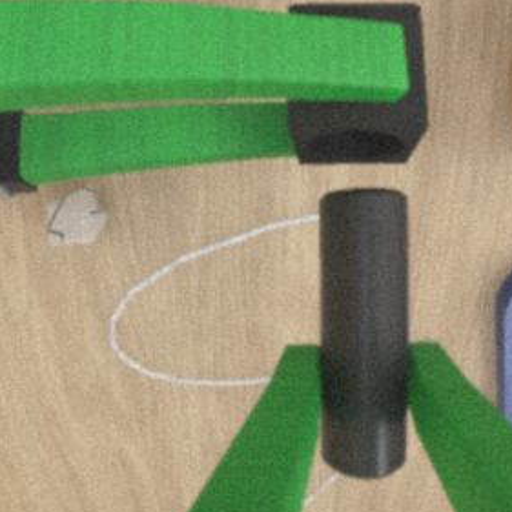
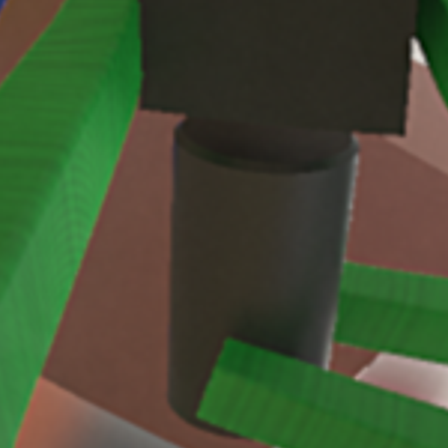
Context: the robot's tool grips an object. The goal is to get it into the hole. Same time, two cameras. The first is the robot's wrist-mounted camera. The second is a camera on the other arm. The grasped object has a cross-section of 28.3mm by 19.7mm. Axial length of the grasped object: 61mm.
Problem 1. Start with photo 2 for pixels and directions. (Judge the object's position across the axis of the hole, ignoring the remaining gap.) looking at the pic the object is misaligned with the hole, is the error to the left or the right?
to the left
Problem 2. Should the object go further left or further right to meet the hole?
right
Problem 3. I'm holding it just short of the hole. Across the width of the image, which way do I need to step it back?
To the right.
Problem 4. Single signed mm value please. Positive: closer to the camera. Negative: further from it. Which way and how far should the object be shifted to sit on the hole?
2.1
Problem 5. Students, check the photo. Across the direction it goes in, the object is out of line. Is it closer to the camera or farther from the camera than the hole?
Farther
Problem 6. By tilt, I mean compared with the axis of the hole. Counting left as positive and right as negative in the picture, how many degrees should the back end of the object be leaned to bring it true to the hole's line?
-2°
